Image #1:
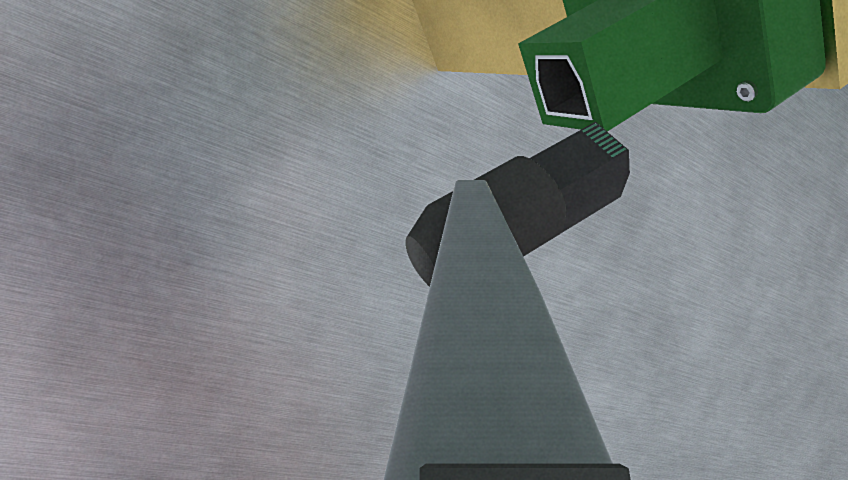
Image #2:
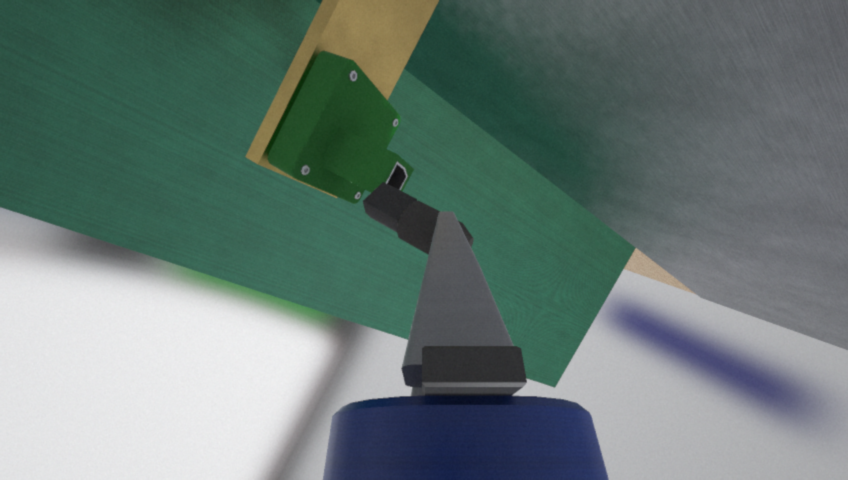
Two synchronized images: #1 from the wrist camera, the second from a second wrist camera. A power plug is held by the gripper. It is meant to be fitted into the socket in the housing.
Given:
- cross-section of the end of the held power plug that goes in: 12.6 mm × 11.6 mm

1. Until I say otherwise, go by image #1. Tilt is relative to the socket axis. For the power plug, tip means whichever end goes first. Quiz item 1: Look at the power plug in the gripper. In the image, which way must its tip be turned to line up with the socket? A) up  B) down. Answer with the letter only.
A

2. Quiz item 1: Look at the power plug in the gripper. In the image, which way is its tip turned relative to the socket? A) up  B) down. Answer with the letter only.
B

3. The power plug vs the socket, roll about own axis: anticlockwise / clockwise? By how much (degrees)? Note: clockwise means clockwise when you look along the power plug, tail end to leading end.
34° clockwise

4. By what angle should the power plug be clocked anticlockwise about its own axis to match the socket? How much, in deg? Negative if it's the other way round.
+34

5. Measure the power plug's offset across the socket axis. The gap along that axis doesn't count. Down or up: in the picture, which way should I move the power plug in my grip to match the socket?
up

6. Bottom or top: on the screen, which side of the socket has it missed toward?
bottom

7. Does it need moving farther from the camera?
Yes.

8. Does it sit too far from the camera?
No.
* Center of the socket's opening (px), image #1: (560, 86)
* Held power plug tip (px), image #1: (605, 156)
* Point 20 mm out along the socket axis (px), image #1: (482, 132)
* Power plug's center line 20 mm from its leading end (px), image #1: (525, 202)
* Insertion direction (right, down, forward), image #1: [0.81, -0.50, 0.31]
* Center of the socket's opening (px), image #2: (396, 181)
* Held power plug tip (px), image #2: (374, 201)
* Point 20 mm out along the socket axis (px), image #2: (432, 199)
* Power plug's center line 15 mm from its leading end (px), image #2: (404, 217)
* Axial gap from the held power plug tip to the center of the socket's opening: 3.0 mm
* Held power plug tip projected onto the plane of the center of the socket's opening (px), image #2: (369, 198)
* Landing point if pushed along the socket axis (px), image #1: (617, 149)

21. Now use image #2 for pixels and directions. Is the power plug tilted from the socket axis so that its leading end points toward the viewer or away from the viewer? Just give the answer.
Toward

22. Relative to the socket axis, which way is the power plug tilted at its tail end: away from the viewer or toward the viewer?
Away
